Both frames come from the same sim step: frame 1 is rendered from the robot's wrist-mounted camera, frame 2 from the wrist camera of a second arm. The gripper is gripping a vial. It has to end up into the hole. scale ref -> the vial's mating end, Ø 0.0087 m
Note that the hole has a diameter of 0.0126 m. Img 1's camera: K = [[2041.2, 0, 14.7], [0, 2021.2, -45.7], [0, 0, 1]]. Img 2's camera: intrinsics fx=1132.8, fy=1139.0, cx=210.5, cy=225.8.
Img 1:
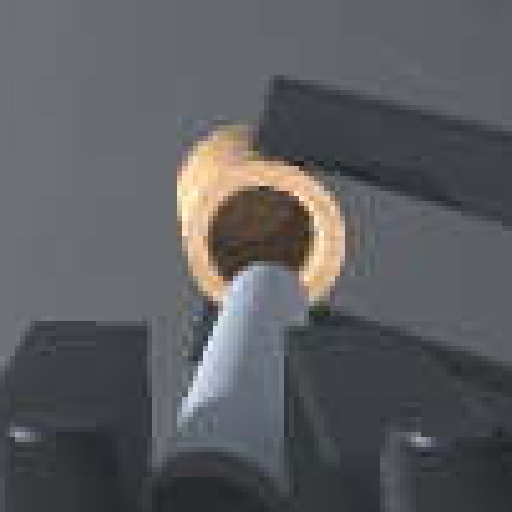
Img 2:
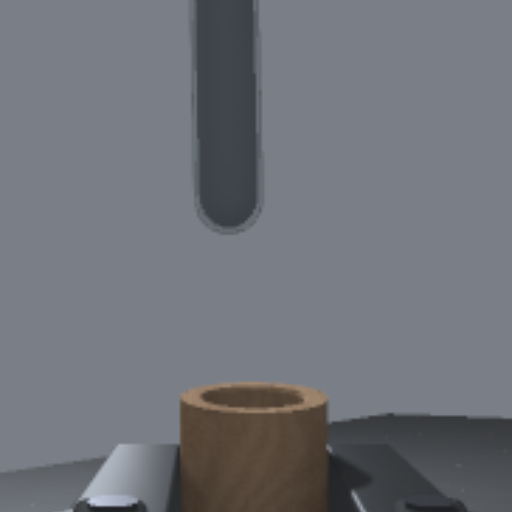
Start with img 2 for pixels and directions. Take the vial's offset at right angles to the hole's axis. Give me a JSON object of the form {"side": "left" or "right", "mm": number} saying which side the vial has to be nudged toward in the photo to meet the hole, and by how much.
{"side": "right", "mm": 3.1}

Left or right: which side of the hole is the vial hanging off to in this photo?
left

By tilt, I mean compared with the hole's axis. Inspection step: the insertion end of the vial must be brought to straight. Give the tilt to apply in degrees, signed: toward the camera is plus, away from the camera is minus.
-6°

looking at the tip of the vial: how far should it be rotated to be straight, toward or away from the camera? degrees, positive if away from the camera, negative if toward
+6°

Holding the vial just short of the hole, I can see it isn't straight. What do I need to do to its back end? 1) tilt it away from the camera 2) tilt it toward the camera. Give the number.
2
